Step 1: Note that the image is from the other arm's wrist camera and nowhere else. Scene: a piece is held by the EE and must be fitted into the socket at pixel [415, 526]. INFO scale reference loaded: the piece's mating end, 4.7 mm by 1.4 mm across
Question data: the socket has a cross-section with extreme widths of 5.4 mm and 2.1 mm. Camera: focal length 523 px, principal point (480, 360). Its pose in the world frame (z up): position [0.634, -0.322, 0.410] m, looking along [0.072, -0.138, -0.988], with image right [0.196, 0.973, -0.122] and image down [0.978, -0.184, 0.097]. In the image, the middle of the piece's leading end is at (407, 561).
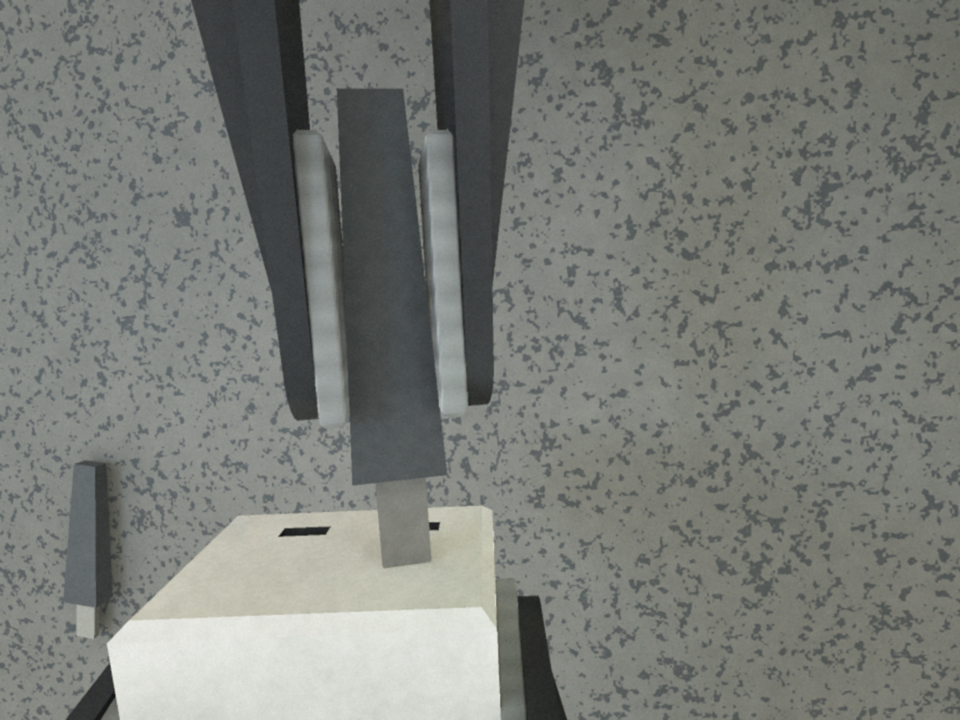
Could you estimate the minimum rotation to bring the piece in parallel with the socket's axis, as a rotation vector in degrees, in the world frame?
[0, 0, 0]
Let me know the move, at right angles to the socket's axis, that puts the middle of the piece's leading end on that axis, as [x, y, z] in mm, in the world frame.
[-0.6, -0.9, -7.6]
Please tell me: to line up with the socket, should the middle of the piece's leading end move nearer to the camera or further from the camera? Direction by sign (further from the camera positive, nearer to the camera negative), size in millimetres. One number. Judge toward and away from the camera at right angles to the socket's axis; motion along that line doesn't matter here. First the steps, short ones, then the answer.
Leading end at (407, 561), socket at (415, 526)
Gap along the axis ≈ 0.2 mm
Pushed straight in, it lands at (407, 563)
Its miss has a component of 34.8 px nearer to the camera
Scale that way ≈ 4.61 px/mm
Offset = 34.8 / 4.61 = 7.5 mm
=> 7.5
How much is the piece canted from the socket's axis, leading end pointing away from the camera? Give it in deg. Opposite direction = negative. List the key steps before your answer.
If it were straight, the piece would be seen about 61° from end-on
It's seen about 61° from end-on
Its tail end leans 61 - 61 = 0°
=> 0
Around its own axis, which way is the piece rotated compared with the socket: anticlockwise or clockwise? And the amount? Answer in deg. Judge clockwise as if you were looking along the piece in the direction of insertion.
10° anticlockwise
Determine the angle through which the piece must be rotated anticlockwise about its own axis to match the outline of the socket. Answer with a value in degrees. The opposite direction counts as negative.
-10
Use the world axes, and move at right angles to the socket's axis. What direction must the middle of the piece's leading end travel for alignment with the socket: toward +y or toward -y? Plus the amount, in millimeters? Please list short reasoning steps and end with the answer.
Move to the right ≈ 1.2 mm, along [0.13, 0.95, -0.28]
Move further from the camera ≈ 7.5 mm, along [-0.10, -0.27, -0.96]
y: 1.2 × 0.95 + 7.5 × -0.27 = -0.9 mm
=> 0.9 mm -y
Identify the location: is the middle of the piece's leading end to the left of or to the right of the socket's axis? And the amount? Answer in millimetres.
1.2 mm left
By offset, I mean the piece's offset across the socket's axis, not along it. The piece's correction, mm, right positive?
1.2 mm
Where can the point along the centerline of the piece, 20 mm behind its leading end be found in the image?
(391, 360)
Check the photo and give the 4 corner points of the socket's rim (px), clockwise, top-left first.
(393, 523), (440, 521), (438, 530), (390, 532)
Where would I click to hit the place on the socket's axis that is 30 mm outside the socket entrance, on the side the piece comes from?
(396, 255)
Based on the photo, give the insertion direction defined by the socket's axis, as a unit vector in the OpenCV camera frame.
[0.05, 0.99, 0.15]
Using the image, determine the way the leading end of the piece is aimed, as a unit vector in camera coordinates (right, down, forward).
[0.05, 0.99, 0.16]
